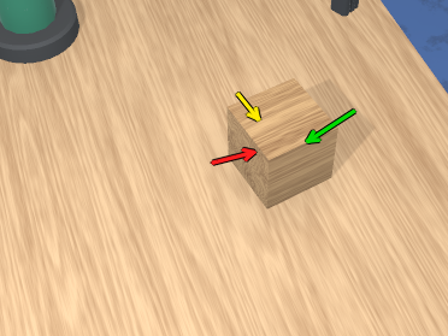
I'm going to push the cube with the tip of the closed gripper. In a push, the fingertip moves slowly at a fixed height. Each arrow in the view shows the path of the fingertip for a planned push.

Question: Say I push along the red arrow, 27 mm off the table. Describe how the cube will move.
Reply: It slides along with almost no turn.

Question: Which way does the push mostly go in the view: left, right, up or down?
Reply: right

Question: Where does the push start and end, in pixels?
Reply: From (213, 162) to (254, 152)
